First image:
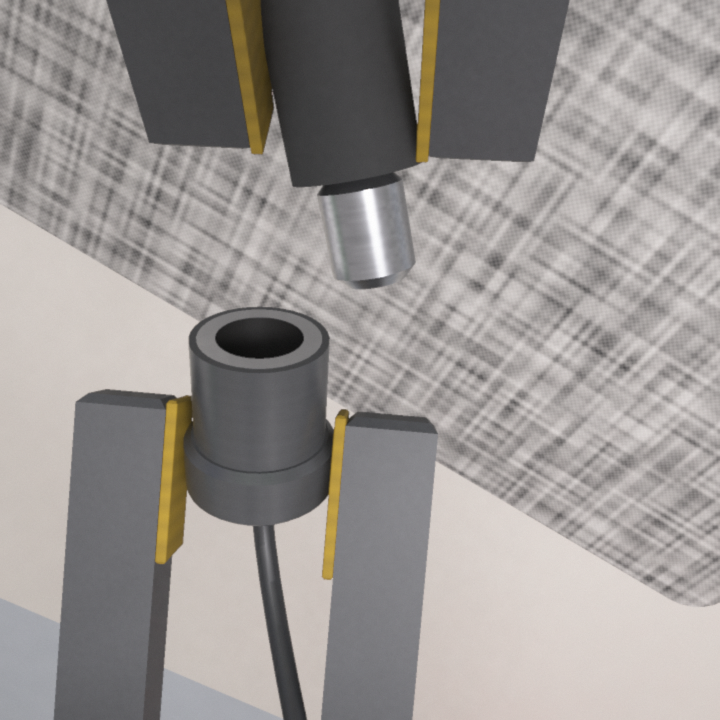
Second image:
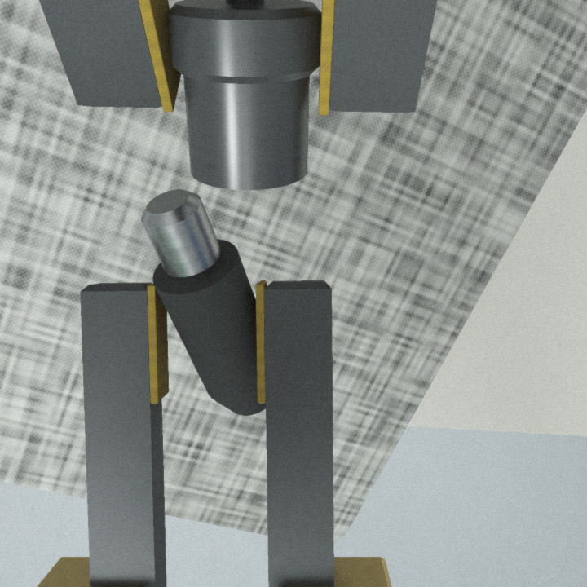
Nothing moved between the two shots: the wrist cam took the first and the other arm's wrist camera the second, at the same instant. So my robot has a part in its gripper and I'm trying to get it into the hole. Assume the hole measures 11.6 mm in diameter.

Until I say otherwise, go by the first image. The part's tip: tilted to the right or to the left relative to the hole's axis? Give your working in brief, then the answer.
Tip at [376, 280]
30 mm back along its center line: [332, 36]
If it were straight, that would be at [395, 34]
The difference has a component of 60.0 px to the left
At about 8.69 px/mm, that's 60.0 / 8.69 = 6.9 mm
Its tail end leans asin(6.9 / 30) = 13° that way, so its tip points to the right
So: right
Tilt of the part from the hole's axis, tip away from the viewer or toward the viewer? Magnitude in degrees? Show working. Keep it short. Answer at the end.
If it were straight, the part would be seen about 66° from end-on
It's seen about 77° from end-on
Its tail end leans 77 - 66 = 11° away from the viewer, so its tip points toward the viewer
So: toward, 11 degrees
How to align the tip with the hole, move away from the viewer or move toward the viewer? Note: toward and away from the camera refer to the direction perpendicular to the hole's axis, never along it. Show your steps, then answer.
The first image: tip at [376, 280], hole at [259, 337]
The second image: tip at [167, 201], hole at [249, 169]
Let g be the gap along the axis, d the offset away from the first image's camera, and s the offset to the right in the first image
s ≈ 15.0 mm
In the first image it looks 7.4 mm out along the axis: 0.88 g + 0.47 d - 0.04 s = 7.4
In the second image it looks 5.1 mm out along the axis: 0.95 g - 0.31 d - 0.06 s = 5.1
Solving: g = 7.4 mm, d = 3.2 mm
So: toward
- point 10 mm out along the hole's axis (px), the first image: [259, 266]
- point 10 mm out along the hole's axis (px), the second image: [250, 228]
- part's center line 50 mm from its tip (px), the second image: [250, 393]
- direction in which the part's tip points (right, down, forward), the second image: [-0.24, -0.76, -0.61]
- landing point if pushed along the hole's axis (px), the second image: [163, 159]
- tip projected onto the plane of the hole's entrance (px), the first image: [372, 330]
